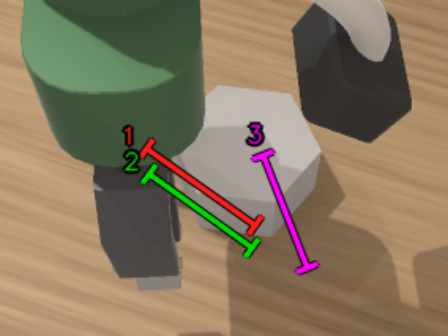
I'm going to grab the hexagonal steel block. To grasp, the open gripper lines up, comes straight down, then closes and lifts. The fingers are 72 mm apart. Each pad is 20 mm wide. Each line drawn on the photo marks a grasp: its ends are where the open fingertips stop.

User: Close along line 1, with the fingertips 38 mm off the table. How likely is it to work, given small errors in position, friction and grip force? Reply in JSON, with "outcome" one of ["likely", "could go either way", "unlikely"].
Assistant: {"outcome": "unlikely"}
